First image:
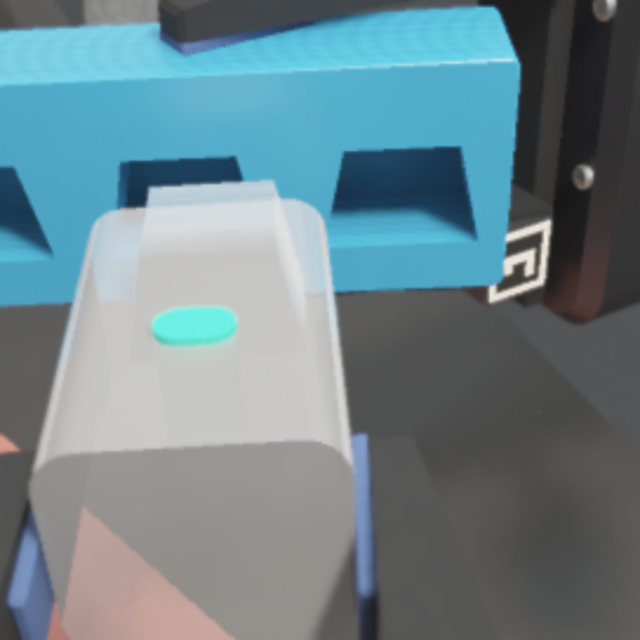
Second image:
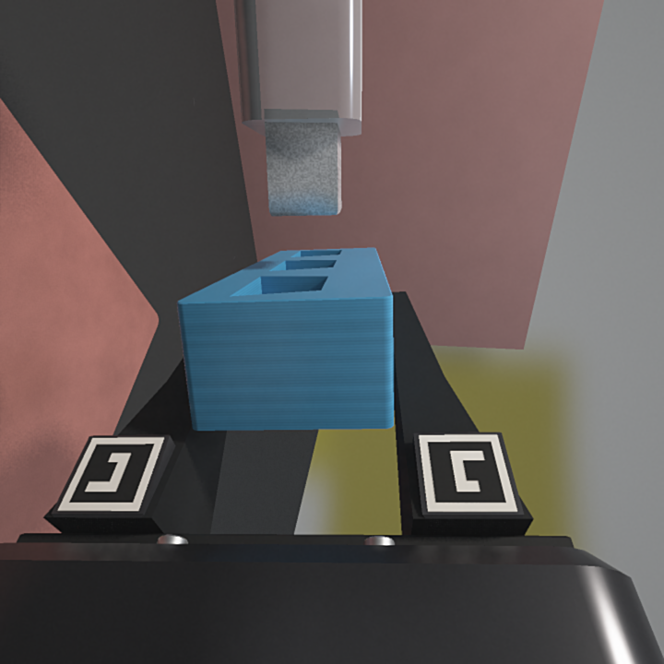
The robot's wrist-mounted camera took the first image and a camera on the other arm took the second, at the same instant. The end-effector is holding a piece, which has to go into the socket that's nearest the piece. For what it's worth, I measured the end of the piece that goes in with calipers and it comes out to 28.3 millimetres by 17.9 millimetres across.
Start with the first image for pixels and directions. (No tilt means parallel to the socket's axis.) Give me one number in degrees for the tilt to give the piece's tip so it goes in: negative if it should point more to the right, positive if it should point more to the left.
-1.6°

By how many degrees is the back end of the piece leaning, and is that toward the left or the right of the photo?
1.6°, toward the right.

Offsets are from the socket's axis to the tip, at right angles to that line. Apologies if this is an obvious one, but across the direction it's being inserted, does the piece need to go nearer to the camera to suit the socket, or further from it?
further

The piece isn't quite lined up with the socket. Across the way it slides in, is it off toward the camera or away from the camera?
toward

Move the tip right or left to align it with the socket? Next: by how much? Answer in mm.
6.3 mm left

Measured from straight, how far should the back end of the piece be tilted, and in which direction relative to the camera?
2.1°, away from the camera

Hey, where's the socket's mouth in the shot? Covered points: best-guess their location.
(183, 207)

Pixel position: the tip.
(217, 232)

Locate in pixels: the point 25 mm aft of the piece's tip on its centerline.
(213, 304)

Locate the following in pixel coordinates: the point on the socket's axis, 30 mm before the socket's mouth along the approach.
(169, 291)

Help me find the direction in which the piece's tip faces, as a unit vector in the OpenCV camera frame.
[-0.03, -0.65, 0.76]

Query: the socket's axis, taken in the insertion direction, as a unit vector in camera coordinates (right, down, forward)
[0.00, -0.67, 0.74]

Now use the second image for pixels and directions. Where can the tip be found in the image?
(309, 213)

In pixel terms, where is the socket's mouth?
(306, 264)

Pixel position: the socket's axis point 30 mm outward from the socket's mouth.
(300, 164)

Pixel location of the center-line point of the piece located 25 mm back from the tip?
(306, 120)

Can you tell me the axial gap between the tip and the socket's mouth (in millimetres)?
15.5

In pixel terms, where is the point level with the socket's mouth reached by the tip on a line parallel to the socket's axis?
(312, 266)

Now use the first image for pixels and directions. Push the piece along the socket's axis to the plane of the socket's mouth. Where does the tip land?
(221, 192)

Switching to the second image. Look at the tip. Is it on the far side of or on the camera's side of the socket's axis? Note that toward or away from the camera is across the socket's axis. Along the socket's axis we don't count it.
camera's side

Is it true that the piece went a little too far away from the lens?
No

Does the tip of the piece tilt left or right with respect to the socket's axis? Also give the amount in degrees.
1.4° left
